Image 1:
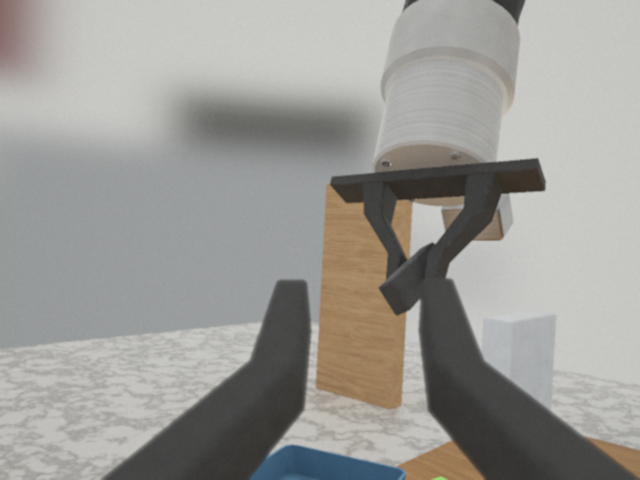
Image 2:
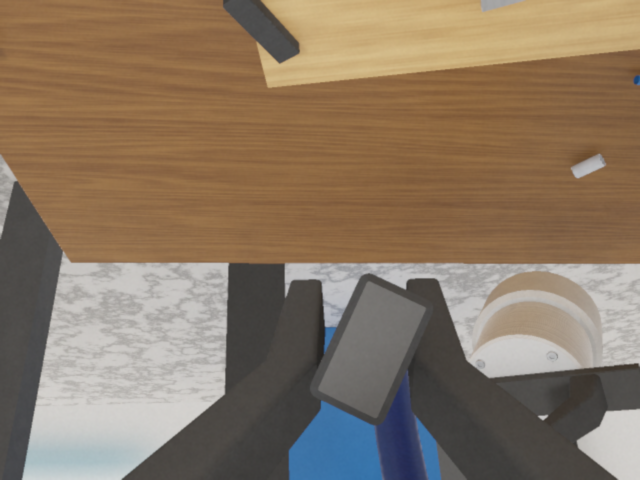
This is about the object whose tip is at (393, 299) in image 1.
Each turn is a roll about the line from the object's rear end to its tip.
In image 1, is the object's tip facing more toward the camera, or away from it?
Toward
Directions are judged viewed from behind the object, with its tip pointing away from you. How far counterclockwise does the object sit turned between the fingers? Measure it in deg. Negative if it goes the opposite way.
-26
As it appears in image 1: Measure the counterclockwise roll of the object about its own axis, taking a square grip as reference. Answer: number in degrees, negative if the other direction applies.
26
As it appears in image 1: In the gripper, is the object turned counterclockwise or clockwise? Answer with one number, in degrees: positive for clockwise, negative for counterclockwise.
-26
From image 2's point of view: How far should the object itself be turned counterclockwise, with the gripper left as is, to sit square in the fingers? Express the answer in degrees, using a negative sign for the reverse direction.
26
